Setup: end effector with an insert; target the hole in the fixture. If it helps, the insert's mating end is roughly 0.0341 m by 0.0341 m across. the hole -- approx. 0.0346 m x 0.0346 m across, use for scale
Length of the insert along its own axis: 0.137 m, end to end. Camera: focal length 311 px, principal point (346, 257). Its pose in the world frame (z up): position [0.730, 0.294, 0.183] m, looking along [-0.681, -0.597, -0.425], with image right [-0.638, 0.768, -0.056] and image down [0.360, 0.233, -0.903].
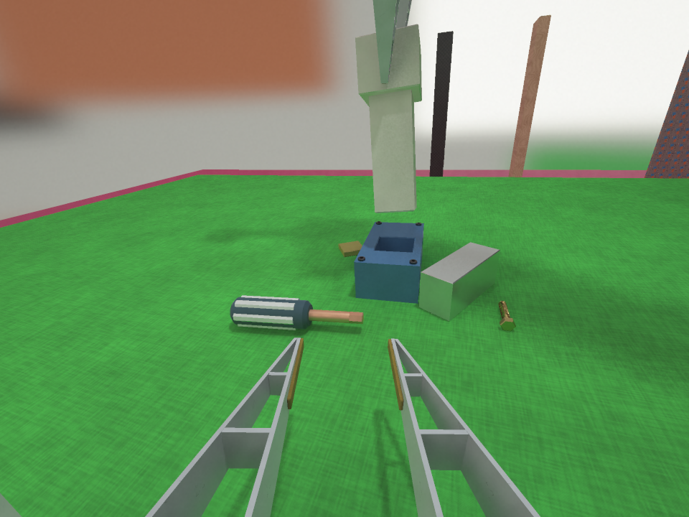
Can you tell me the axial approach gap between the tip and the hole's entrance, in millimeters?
32.3
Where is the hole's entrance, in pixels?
(395, 243)
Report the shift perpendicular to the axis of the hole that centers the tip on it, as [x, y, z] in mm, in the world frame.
[0.5, -0.9, 0.0]
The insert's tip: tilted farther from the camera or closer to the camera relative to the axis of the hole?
Closer
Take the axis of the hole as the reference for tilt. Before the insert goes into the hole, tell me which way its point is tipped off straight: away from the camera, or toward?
Toward
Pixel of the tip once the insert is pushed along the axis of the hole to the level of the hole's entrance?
(396, 243)
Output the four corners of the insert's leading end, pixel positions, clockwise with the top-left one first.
(376, 213), (382, 210), (415, 208), (413, 211)
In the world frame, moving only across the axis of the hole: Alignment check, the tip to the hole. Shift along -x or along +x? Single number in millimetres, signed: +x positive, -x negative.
0.5
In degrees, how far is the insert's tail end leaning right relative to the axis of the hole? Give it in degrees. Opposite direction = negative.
-3
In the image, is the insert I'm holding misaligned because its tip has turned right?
Yes
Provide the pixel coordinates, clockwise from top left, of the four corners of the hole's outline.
(379, 236), (414, 237), (412, 252), (374, 250)
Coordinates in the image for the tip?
(396, 211)
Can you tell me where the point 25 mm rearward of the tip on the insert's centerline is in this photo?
(395, 182)
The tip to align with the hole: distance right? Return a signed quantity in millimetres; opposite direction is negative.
-1.0
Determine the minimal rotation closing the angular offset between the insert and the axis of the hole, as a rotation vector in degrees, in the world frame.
[-9, 10, 0]
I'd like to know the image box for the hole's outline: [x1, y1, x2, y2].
[374, 236, 414, 252]
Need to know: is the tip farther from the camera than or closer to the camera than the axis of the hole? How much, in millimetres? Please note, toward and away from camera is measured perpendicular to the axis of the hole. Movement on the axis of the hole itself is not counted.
Can't tell exactly from this view: probably between 3.0 mm closer and 8.0 mm farther. I'd look again from closer, or from another side.
